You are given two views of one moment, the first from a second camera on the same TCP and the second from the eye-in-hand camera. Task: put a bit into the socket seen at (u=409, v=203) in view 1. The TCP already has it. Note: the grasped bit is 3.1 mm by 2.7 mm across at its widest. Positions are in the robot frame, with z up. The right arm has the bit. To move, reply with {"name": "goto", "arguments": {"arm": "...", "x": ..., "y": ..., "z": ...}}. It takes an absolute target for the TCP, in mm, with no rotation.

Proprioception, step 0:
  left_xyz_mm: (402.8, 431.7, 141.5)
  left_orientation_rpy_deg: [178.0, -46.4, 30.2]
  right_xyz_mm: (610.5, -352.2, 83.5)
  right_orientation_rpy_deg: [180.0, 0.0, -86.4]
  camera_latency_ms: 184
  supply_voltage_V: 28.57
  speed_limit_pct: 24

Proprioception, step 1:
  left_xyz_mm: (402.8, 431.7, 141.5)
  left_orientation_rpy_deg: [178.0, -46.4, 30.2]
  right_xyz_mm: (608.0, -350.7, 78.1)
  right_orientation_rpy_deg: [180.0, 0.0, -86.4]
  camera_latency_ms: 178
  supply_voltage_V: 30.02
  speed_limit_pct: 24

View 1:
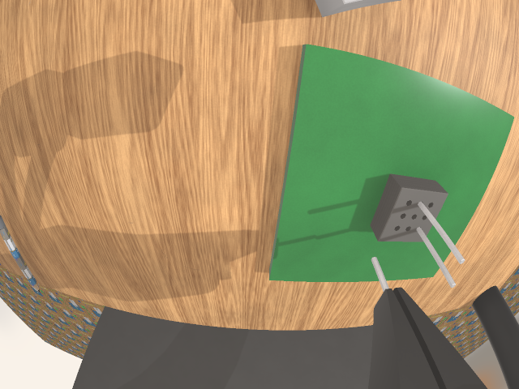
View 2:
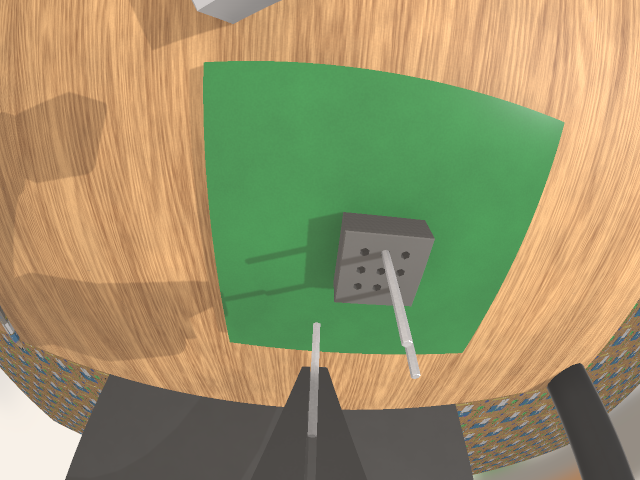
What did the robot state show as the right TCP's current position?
(608.0, -350.7, 78.1)
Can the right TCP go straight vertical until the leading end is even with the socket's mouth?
{"name": "goto", "arguments": {"arm": "right", "x": 608.0, "y": -350.7, "z": 66.1}}
